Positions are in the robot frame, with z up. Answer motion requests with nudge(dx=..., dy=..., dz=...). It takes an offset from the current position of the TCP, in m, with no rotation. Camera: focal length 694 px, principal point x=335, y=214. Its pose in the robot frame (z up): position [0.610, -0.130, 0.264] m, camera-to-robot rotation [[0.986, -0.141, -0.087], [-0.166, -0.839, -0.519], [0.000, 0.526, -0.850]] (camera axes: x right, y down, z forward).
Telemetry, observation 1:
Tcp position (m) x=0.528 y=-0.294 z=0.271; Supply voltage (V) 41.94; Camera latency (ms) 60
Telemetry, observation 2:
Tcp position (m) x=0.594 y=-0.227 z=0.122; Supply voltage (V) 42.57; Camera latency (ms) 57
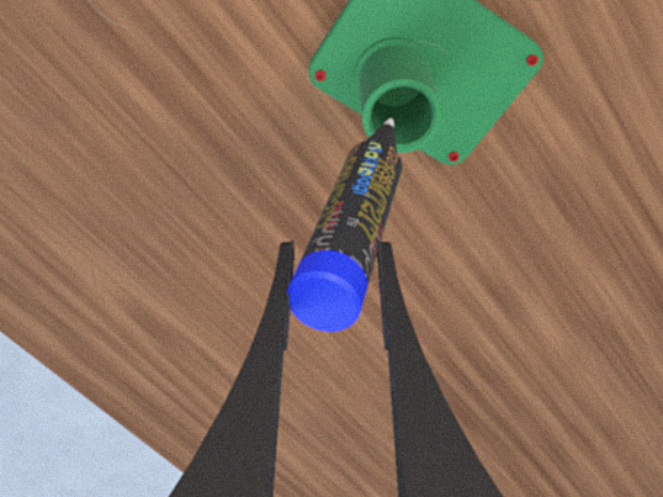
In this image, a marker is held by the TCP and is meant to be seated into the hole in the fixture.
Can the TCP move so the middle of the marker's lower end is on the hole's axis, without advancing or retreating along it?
nudge(dx=0.004, dy=0.000, dz=0.000)
